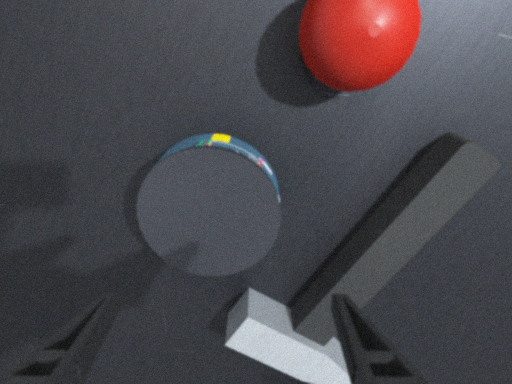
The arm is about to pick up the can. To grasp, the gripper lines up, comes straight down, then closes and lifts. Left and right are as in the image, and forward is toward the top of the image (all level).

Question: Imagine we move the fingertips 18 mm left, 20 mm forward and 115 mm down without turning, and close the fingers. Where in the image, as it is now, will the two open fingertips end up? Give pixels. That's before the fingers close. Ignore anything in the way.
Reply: (155, 136) and (264, 136)

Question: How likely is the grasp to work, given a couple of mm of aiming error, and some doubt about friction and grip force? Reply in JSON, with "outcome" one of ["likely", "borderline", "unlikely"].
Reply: {"outcome": "unlikely"}
